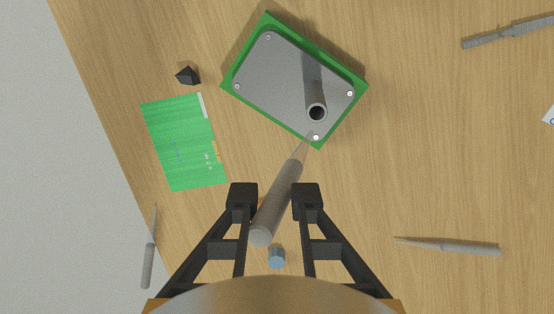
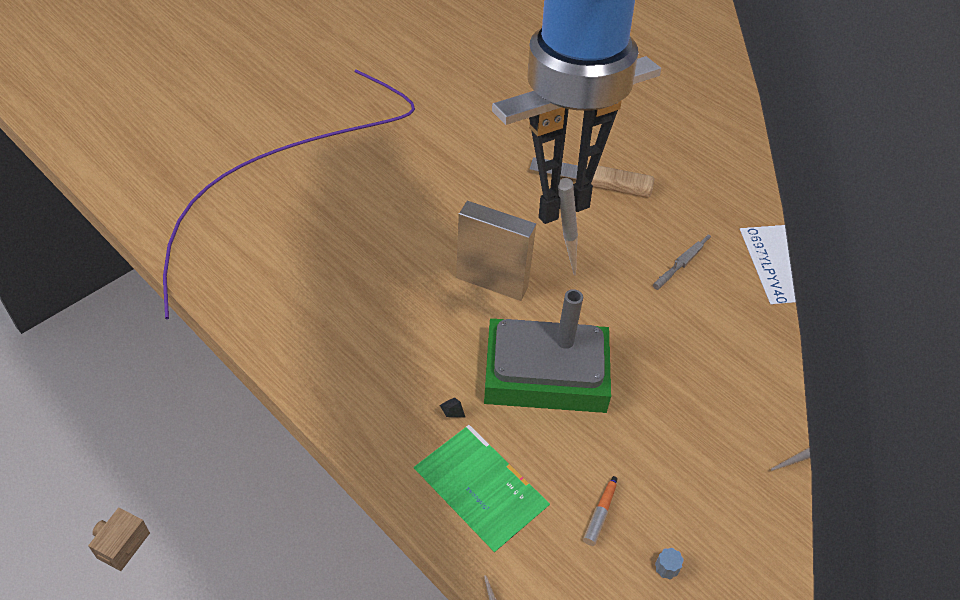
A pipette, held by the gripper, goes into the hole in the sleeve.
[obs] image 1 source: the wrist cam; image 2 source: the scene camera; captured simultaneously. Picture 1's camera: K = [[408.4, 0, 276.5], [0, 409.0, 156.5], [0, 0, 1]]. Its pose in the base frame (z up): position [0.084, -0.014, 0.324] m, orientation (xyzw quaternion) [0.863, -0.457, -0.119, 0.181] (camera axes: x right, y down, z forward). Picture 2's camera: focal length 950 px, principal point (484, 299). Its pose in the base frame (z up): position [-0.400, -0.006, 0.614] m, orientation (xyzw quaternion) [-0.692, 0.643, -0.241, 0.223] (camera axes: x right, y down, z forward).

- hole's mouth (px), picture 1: (316, 113)
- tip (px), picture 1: (311, 131)
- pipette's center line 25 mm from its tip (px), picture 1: (302, 149)
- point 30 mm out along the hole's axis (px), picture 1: (319, 131)
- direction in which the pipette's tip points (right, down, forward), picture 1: [0.25, -0.41, 0.88]
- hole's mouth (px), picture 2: (574, 296)
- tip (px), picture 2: (574, 274)
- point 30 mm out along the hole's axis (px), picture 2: (579, 269)
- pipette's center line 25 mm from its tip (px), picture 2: (572, 253)
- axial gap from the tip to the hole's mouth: 28.1 mm
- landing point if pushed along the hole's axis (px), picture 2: (569, 299)
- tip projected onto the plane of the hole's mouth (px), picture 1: (309, 114)

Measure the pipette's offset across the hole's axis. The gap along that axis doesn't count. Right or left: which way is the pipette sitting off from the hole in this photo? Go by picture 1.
left

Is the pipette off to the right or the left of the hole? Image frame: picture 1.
It's off to the left.

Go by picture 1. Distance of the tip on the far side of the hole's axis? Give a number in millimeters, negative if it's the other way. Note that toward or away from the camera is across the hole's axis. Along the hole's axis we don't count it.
0.4

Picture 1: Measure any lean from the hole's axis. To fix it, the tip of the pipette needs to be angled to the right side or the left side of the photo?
It needs to be angled to the left side.

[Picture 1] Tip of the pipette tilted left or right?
Right
